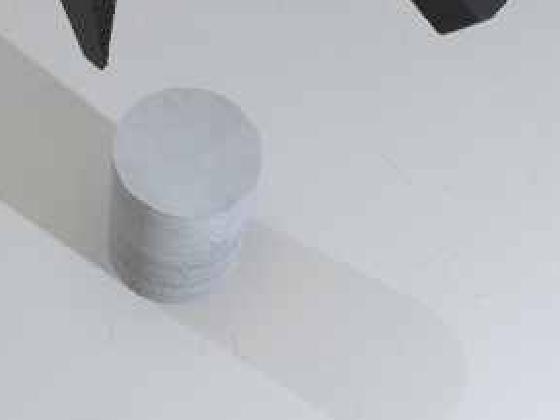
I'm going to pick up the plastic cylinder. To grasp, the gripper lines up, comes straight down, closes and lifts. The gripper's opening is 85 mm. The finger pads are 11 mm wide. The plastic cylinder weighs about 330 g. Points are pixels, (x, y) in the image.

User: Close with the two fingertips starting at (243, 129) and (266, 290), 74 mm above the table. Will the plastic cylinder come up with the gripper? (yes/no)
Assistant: no
